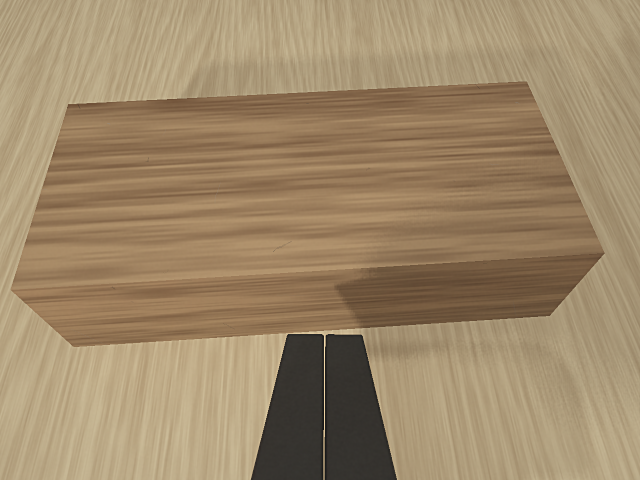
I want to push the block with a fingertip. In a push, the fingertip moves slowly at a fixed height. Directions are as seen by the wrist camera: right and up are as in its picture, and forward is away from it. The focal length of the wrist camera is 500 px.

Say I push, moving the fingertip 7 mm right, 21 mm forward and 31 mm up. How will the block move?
It slides, and turns counterclockwise by about 10° (seen from above).

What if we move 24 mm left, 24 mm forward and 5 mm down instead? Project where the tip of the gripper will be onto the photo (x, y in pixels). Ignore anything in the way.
[223, 379]

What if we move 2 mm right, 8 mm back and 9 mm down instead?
[334, 455]

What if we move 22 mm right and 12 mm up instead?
[444, 326]

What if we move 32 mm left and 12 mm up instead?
[152, 327]

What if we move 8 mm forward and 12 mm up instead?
[324, 319]
